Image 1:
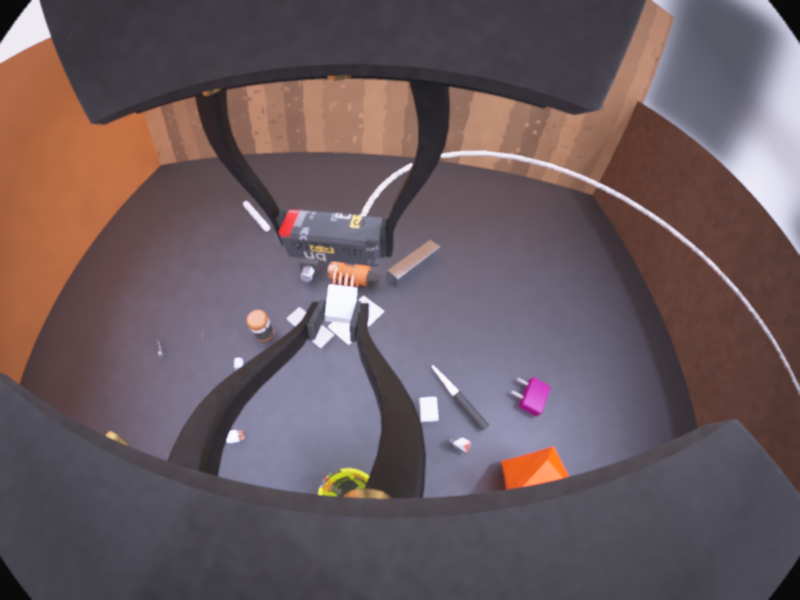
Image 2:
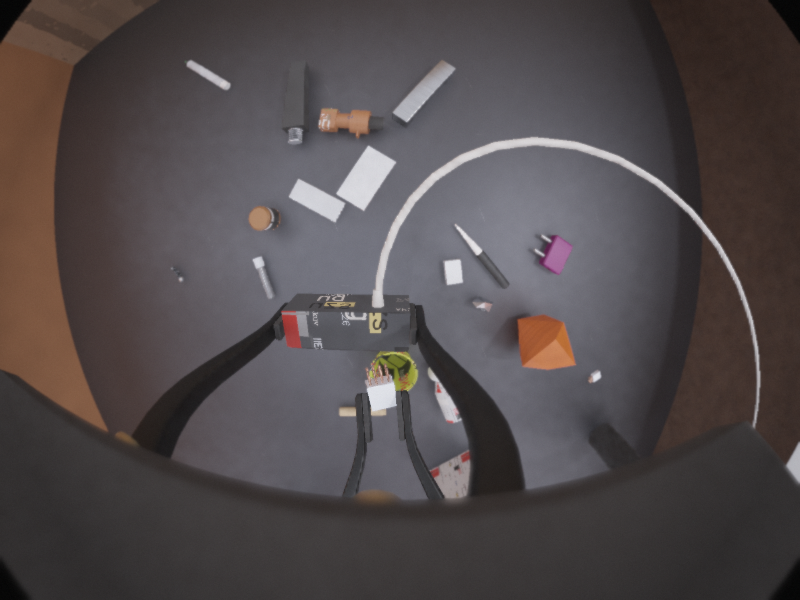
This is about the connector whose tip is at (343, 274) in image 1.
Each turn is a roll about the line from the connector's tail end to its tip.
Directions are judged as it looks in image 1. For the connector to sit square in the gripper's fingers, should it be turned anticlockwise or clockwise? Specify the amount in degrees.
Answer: anticlockwise, 13.9°
